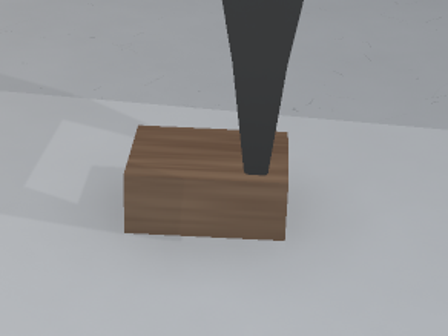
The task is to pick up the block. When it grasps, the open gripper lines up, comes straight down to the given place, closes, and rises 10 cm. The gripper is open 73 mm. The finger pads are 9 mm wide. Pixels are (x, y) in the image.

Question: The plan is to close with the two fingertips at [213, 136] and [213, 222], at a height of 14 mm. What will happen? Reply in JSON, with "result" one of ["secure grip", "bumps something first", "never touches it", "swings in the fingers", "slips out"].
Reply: {"result": "secure grip"}
